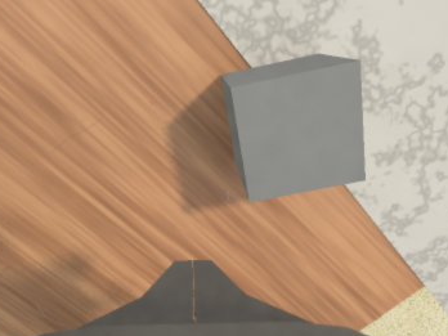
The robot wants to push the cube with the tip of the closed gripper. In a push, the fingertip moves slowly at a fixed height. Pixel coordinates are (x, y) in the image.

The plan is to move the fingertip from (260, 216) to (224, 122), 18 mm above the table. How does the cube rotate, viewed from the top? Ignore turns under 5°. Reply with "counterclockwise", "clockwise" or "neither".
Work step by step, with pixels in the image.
In the image, it goes mostly up.
The center of mass is at (286, 122). Projected to the push's height, it's at (282, 119).
The push's line passes left of the center of mass.
Pushing up, left of the center of mass, turns it clockwise.
Answer: clockwise
